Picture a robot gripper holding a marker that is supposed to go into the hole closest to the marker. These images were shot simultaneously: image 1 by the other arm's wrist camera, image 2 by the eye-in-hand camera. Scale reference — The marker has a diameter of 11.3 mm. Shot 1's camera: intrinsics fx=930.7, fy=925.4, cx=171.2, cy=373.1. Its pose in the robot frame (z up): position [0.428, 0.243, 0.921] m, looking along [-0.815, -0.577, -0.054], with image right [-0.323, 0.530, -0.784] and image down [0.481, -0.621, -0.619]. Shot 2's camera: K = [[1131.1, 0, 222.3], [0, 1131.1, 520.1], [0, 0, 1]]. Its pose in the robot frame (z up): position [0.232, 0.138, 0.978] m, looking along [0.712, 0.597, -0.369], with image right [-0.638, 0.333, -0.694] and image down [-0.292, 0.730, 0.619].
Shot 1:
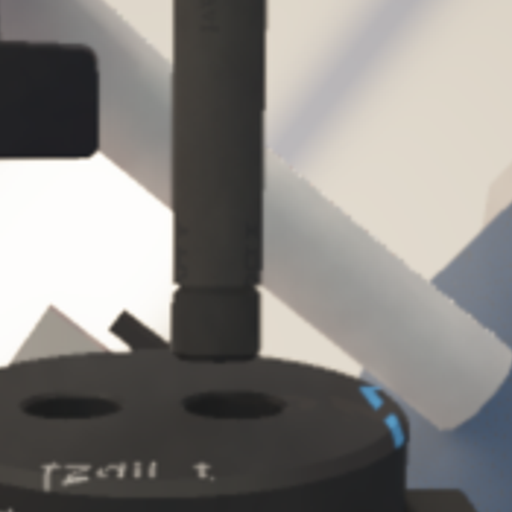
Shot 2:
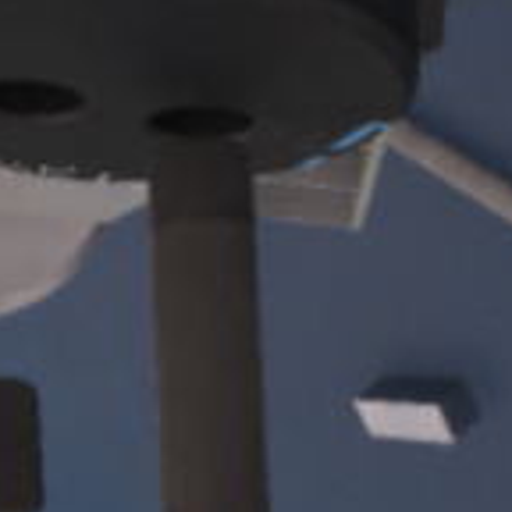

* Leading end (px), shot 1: (215, 358)
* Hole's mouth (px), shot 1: (233, 404)
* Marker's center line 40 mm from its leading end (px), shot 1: (219, 27)
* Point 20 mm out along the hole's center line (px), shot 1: (236, 238)
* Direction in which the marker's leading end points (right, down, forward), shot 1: [-0.01, 0.99, 0.12]
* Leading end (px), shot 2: (199, 153)
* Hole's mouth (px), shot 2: (201, 126)
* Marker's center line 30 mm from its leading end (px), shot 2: (211, 431)
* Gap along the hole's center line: 4.6 mm
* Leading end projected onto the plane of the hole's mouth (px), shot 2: (199, 110)
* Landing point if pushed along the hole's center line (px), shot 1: (215, 394)
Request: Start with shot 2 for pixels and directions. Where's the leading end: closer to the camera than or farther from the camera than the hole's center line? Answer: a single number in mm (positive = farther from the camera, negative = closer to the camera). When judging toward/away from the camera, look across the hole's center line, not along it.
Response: -5.1
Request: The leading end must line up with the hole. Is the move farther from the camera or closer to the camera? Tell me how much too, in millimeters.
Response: Farther, 5.1 mm
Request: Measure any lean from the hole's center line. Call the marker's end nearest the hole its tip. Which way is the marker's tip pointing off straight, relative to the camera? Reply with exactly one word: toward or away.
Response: away
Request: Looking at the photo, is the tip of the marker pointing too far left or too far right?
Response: It's pointing too far left.
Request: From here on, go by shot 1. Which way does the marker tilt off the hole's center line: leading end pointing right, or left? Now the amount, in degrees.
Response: 0 degrees
